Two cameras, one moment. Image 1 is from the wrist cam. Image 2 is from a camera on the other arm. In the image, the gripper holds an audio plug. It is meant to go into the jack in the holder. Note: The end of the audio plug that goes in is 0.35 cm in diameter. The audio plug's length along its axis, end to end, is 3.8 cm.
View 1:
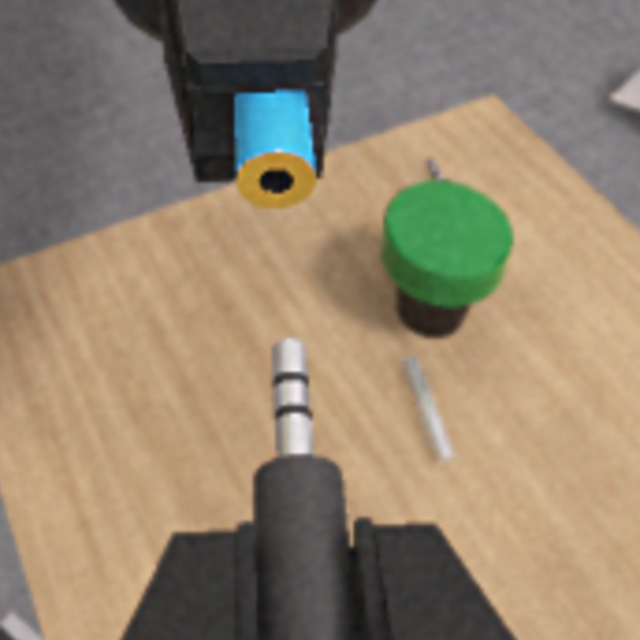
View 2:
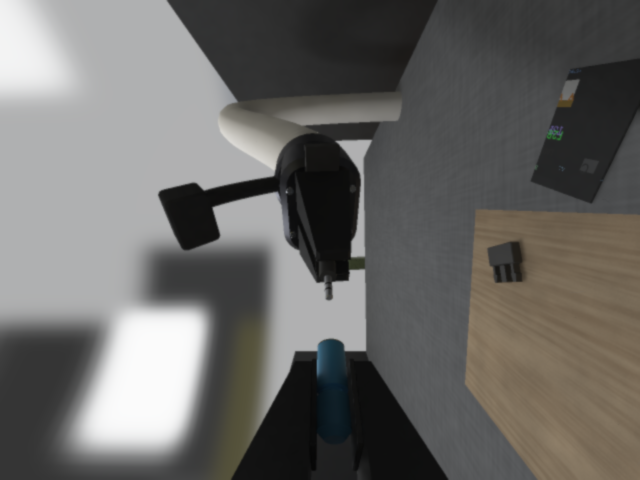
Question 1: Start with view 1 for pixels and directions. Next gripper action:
It's lined up and straight, so push it straight in.
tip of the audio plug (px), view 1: [288, 345]
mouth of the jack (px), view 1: [276, 180]
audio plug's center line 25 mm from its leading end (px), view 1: [307, 610]
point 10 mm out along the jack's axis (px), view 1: [280, 243]
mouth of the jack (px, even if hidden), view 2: [330, 347]
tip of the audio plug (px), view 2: [328, 298]
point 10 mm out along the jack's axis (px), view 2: [329, 324]
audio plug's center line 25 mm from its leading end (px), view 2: [327, 262]
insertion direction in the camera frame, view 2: [0.00, 0.54, -0.84]
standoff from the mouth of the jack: 23.5 mm
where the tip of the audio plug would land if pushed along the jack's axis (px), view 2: [330, 347]
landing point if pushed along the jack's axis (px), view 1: [276, 180]
